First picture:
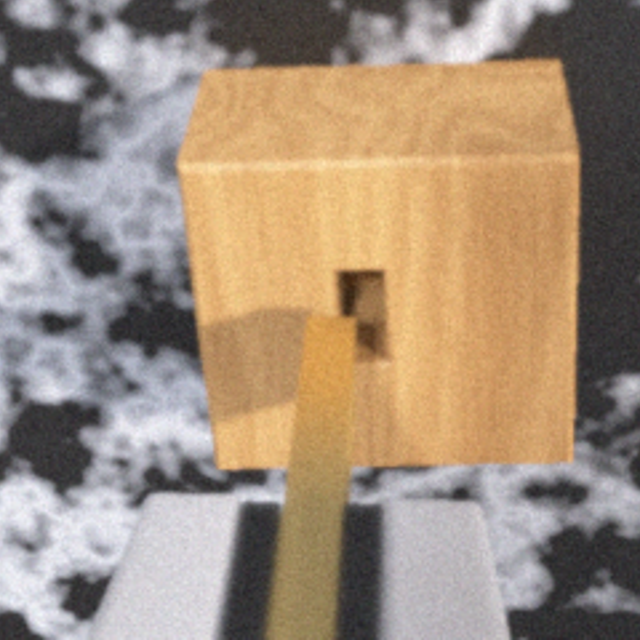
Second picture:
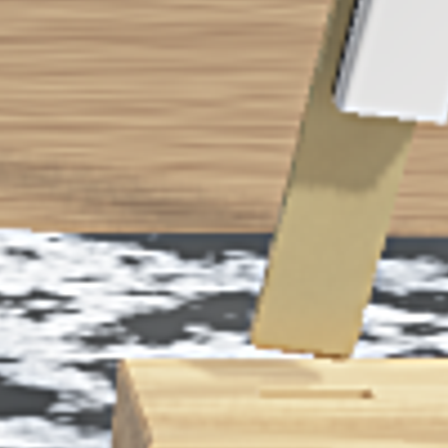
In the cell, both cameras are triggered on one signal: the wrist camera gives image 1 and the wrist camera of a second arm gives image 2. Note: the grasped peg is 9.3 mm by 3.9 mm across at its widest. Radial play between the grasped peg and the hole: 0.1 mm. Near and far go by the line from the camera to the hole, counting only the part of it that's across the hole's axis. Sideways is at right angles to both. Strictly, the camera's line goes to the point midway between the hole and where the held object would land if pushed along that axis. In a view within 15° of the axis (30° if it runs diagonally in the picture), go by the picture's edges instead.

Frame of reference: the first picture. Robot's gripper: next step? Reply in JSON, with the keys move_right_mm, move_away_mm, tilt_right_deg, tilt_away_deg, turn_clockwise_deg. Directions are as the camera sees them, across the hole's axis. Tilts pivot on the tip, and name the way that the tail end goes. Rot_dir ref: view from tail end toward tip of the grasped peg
{"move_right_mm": 2.1, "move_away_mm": -1.8, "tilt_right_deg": 0, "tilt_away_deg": 7, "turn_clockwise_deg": -3}
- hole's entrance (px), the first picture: [360, 319]
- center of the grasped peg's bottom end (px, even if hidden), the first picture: [332, 361]
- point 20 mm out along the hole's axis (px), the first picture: [350, 506]
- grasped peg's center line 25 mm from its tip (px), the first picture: [311, 589]
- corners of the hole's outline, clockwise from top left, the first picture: [332, 272], [383, 271], [388, 363], [339, 364]
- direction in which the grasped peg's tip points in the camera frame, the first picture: [0.02, -0.31, 0.95]
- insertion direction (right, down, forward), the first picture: [0.02, -0.42, 0.91]
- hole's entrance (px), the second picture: [315, 392]
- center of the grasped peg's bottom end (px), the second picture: [298, 352]
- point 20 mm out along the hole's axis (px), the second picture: [344, 174]
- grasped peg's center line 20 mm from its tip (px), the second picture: [355, 134]
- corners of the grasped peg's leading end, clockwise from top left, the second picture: [254, 343], [341, 354], [343, 361], [256, 349]
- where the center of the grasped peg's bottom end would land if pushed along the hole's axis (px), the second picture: [294, 386]
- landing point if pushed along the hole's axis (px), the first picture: [334, 335]
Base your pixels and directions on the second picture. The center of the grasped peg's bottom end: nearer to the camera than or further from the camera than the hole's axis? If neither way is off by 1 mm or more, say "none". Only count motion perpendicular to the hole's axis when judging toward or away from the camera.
further
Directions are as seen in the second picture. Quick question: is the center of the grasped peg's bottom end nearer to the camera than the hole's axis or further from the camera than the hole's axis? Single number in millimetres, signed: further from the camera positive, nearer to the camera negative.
2.0
